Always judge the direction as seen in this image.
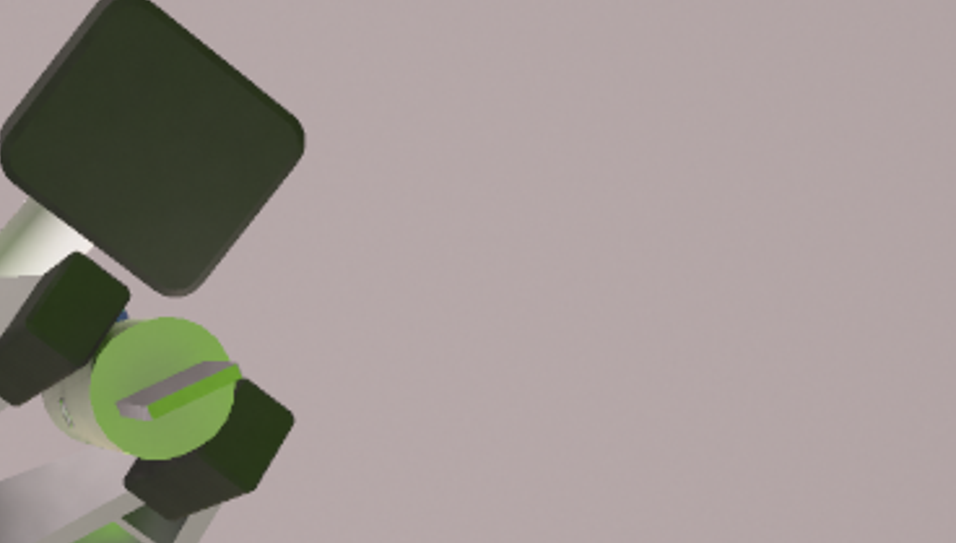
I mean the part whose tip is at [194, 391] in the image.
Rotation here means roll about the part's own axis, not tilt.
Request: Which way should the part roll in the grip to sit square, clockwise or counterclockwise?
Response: counterclockwise
